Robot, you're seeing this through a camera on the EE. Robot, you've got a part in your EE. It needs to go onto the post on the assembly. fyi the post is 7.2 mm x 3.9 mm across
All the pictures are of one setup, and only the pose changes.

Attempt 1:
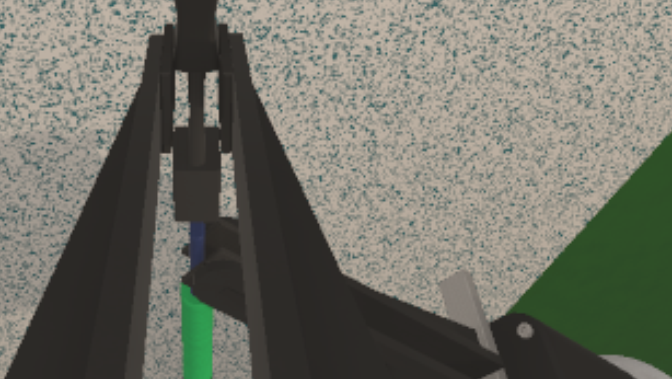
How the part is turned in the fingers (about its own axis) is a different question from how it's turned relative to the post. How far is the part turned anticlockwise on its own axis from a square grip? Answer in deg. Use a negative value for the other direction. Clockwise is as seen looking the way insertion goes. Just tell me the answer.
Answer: 0
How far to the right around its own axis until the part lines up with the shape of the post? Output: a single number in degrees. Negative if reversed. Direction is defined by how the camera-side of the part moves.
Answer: 0
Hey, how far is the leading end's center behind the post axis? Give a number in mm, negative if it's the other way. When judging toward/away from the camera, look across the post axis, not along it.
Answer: 0.0
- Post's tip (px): [196, 227]
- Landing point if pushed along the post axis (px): [196, 227]

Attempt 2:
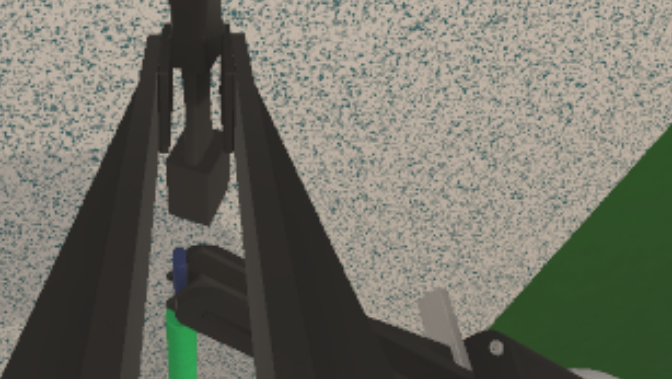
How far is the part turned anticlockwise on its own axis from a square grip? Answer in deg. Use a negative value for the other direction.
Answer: -22
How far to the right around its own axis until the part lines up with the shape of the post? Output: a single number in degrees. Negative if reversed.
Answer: +22
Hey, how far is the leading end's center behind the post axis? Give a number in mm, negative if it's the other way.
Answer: -3.2
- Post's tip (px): [179, 256]
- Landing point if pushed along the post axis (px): [199, 265]

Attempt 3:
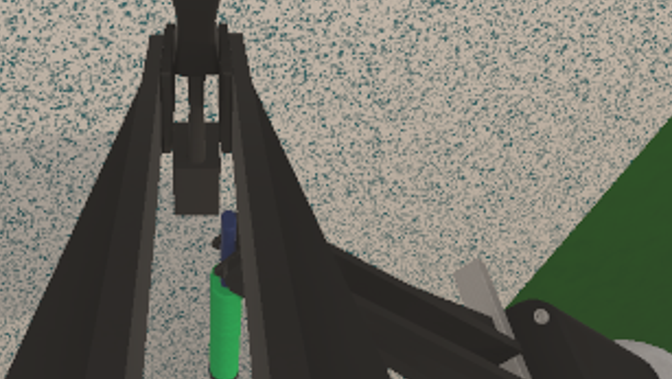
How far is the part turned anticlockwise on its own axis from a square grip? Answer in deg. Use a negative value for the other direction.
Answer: 0
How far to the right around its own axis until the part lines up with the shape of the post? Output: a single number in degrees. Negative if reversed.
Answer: +2
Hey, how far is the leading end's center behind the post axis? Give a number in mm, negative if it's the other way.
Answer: -1.7
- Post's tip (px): [228, 219]
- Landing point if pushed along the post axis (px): [196, 223]
